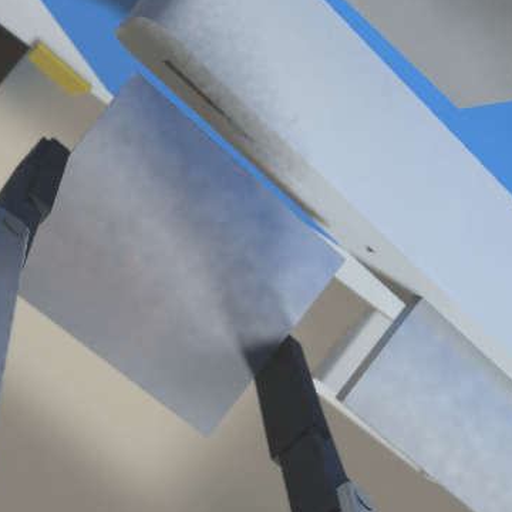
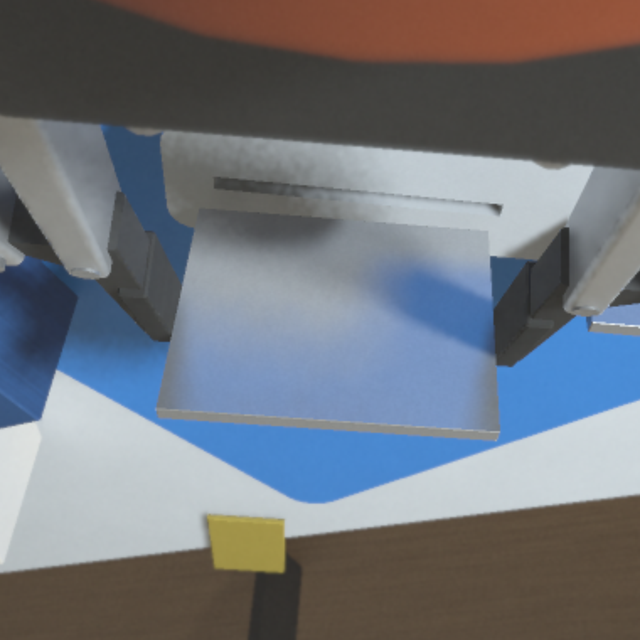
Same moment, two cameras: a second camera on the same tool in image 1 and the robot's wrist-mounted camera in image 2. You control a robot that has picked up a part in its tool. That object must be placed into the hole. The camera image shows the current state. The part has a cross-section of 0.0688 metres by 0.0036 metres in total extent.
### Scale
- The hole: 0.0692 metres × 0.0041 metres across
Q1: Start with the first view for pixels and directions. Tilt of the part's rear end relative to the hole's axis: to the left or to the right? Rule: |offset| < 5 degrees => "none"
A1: none
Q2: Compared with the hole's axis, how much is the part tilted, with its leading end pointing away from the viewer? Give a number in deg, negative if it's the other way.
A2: 0.0
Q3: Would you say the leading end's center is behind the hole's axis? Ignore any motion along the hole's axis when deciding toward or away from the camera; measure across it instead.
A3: yes
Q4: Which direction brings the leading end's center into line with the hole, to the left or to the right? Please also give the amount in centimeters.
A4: 0.42 cm right
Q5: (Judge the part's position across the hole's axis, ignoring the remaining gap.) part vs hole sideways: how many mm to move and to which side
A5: 4.2 mm, right
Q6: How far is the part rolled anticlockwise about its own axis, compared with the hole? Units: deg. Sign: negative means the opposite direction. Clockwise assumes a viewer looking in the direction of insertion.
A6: 1.2
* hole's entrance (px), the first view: (274, 161)
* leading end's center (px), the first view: (244, 170)
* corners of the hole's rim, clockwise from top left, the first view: (162, 61), (167, 59), (376, 253), (367, 250)
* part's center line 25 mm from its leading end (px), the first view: (178, 253)
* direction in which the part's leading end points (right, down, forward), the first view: [0.62, -0.78, 0.06]
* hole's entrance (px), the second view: (359, 196)
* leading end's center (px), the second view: (344, 224)
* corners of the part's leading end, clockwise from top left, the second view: (199, 207), (488, 230), (485, 240), (200, 217)
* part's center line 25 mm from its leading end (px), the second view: (338, 306)
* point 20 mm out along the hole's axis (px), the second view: (355, 260)
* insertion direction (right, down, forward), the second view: [0.03, -0.78, 0.63]
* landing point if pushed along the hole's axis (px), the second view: (345, 208)
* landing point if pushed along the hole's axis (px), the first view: (257, 153)
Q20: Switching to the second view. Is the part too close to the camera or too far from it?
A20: Too far
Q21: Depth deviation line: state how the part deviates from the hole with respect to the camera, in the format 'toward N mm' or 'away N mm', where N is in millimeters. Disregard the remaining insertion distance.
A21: away 4.3 mm
